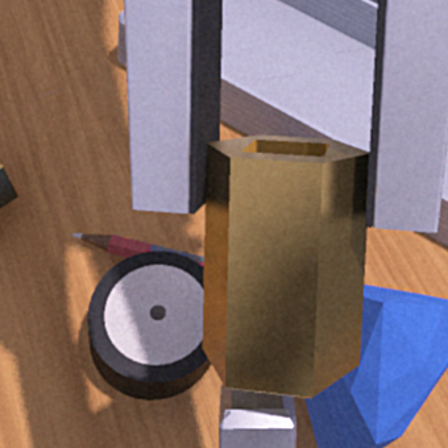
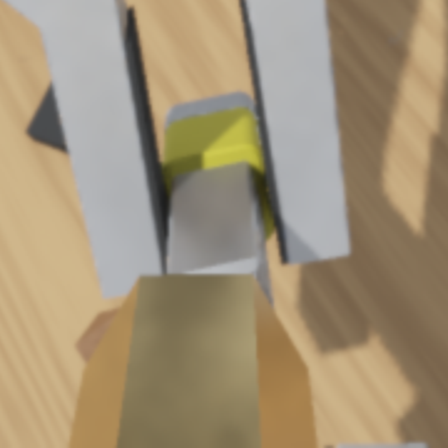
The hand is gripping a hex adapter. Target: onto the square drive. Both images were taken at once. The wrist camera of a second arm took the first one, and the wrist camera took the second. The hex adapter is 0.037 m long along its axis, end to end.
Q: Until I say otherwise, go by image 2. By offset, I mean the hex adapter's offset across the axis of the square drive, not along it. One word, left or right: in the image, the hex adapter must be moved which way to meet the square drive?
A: right
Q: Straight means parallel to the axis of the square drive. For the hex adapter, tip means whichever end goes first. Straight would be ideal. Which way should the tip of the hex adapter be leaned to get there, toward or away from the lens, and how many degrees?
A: Away from the lens, 3.5°
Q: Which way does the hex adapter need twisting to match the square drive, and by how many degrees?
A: Counterclockwise, 11.5°
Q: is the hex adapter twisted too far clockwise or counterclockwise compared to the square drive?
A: clockwise
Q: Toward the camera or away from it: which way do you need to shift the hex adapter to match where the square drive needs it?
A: Toward
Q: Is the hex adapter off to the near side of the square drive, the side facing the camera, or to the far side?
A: far
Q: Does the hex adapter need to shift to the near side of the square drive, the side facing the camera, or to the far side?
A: near
